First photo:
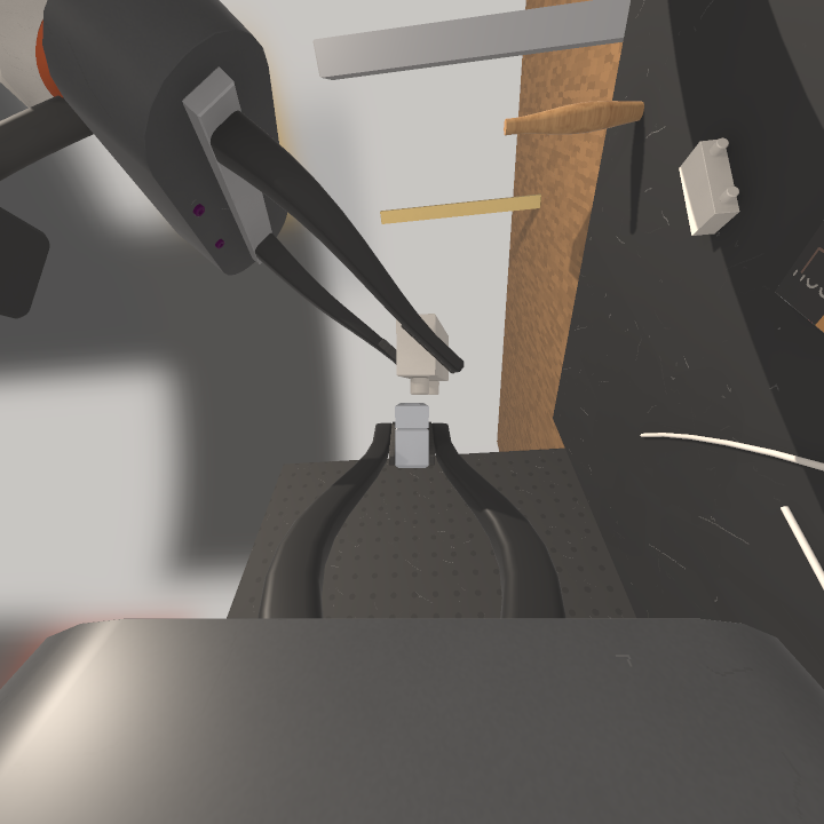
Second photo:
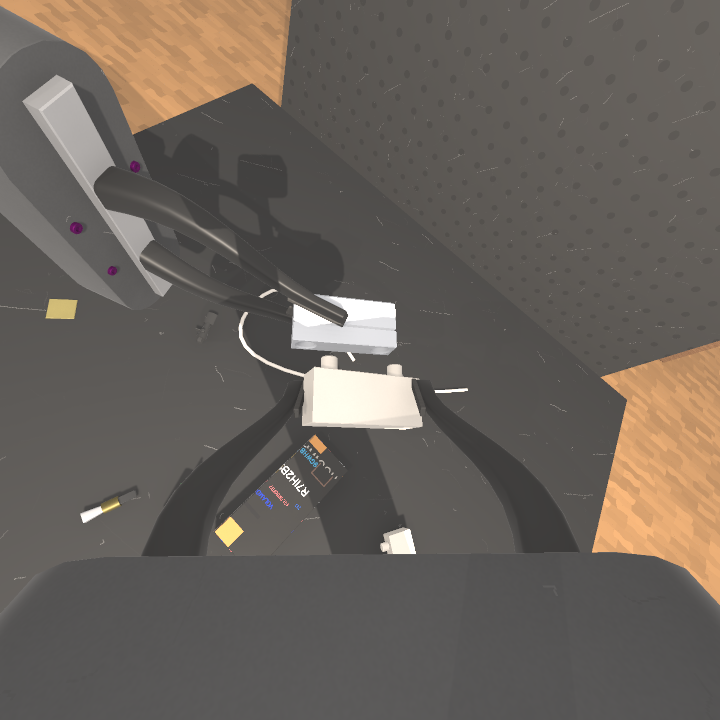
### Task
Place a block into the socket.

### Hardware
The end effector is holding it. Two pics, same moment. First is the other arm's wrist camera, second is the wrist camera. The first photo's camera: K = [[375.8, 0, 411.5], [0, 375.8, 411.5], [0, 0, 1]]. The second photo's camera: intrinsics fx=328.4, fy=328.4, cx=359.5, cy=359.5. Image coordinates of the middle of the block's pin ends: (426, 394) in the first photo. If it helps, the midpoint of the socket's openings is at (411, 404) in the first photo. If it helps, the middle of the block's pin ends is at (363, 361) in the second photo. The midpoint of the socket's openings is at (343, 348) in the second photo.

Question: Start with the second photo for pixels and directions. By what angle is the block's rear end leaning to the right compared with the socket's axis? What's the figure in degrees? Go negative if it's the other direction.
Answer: 0
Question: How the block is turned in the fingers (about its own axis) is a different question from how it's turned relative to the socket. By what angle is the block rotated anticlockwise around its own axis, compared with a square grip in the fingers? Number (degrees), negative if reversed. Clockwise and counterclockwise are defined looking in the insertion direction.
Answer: -26
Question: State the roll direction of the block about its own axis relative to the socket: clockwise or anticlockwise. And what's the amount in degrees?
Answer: Clockwise, 11 degrees
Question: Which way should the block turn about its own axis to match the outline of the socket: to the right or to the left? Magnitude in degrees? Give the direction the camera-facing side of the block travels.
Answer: Left, 11 degrees
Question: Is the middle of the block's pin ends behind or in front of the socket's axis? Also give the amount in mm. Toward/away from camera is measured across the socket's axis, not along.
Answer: Behind, 10.2 mm
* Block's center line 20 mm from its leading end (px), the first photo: (426, 356)
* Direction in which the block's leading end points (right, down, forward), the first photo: [0.00, 1.00, 0.04]
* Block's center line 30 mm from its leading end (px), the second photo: (363, 416)
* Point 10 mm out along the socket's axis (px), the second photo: (343, 366)
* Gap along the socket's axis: 4.5 mm
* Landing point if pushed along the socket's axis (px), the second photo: (363, 354)
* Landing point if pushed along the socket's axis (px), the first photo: (426, 403)
